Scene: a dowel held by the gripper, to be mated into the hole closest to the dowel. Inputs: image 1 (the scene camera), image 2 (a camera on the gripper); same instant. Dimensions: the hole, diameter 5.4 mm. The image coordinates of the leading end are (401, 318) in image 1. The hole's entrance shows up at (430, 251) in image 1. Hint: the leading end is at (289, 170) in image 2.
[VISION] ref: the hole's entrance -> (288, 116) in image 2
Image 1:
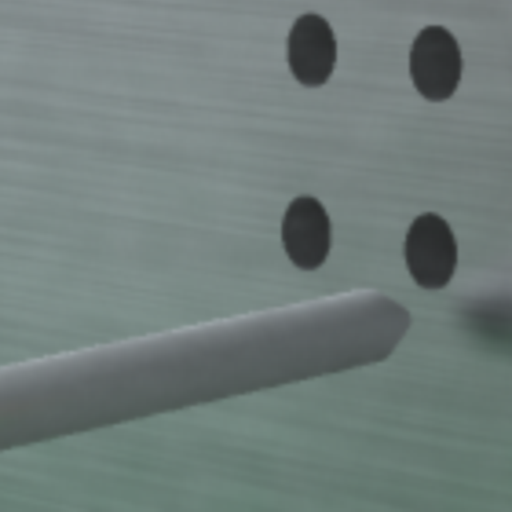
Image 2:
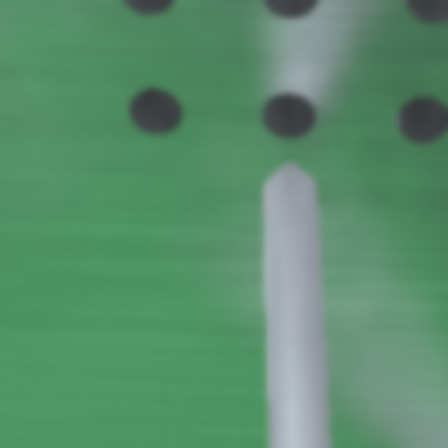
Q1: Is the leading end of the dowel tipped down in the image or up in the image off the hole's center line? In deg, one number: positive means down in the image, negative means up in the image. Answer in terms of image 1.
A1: -4

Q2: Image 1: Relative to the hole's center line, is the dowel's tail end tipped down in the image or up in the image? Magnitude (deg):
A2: Down, 4°

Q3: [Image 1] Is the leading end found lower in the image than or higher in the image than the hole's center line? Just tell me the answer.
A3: Lower

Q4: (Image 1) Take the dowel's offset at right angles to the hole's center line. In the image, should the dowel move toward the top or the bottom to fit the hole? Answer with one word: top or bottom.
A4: top

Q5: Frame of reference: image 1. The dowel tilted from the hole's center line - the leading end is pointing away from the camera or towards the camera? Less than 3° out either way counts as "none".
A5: Away

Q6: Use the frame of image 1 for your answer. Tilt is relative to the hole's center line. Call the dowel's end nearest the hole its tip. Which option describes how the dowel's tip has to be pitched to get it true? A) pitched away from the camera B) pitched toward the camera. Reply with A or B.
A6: B
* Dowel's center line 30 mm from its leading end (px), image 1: (78, 391)
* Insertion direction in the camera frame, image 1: [0.67, 0.06, 0.74]
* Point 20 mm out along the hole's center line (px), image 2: (277, 247)
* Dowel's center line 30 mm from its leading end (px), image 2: (298, 399)
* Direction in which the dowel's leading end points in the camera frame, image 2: [0.00, -0.76, 0.65]
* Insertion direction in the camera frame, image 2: [0.07, -0.73, 0.68]
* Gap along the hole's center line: 2.9 mm
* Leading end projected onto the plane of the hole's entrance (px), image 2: (290, 153)
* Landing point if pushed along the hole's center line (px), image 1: (431, 314)

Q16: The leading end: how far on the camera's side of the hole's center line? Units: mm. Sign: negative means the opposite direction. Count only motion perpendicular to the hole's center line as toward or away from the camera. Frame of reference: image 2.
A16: -4.3
